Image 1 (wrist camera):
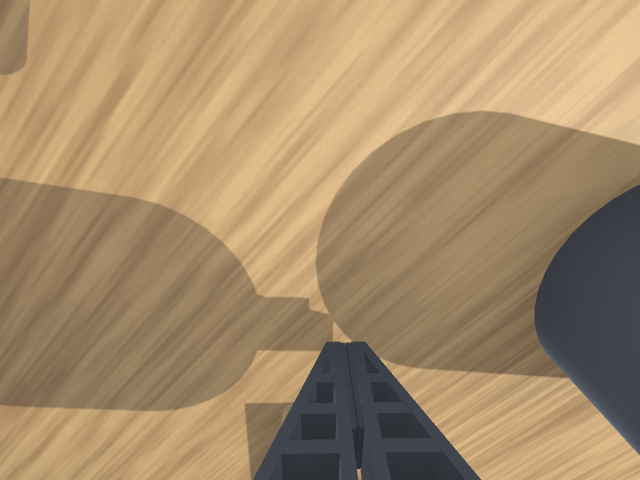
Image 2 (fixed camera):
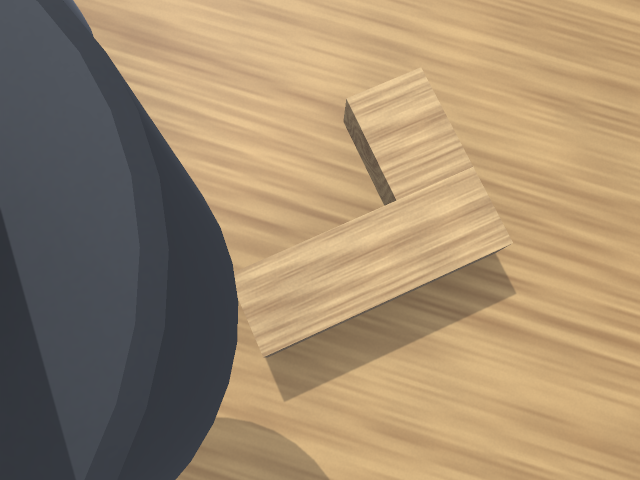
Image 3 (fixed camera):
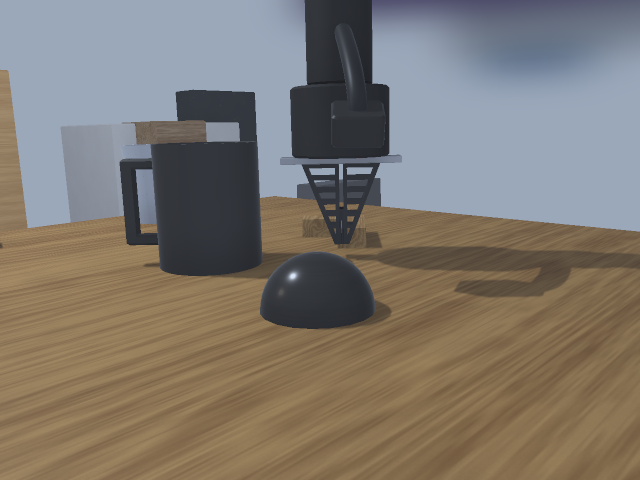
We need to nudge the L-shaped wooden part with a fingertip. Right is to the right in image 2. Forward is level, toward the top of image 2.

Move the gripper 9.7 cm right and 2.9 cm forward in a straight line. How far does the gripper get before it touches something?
About 2.7 cm
